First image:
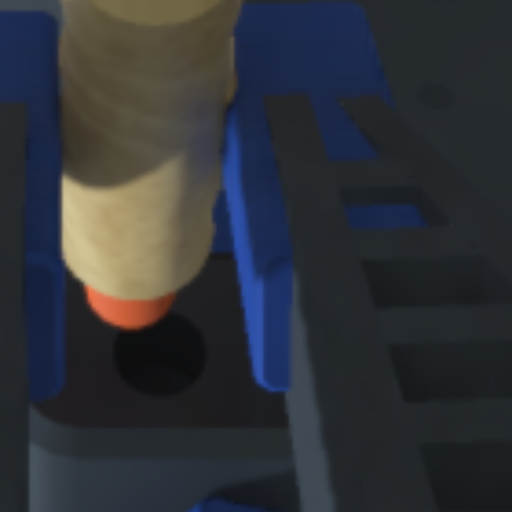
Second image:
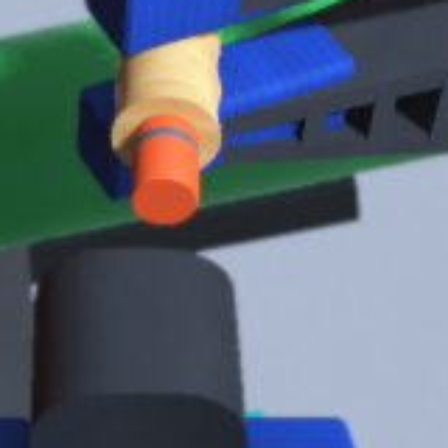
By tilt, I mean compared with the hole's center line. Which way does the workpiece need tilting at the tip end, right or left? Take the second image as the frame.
Right
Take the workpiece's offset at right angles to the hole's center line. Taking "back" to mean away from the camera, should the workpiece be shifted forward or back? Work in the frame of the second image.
back
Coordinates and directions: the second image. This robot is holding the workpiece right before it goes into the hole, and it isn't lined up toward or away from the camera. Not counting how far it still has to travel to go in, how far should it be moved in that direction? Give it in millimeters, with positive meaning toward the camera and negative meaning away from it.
-2.5 mm
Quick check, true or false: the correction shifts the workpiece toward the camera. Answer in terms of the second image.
False
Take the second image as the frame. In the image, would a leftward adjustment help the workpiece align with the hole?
Yes
